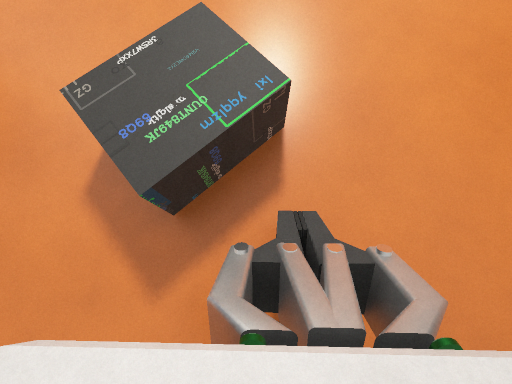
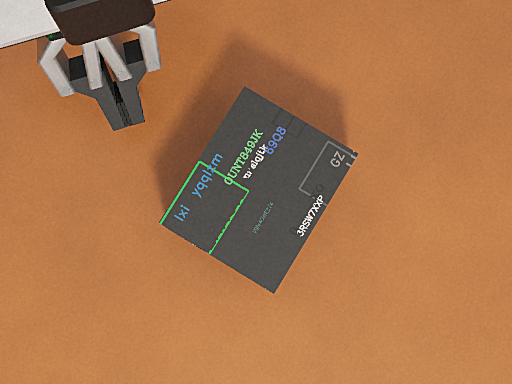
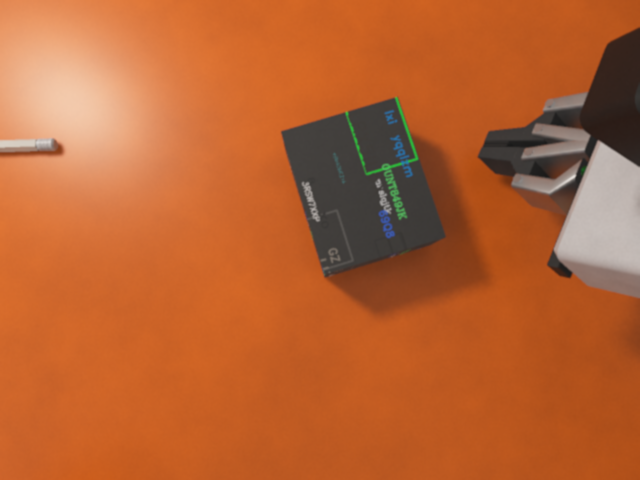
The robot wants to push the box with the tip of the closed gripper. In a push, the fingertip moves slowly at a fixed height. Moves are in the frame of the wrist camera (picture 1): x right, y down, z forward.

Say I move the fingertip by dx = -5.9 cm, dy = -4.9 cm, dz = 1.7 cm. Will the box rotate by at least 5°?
Yes

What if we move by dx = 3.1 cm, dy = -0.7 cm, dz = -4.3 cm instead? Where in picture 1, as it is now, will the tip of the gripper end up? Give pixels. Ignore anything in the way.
(432, 232)

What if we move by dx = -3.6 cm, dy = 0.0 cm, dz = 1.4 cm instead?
(222, 226)

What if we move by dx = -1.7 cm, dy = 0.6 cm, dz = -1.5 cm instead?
(258, 253)
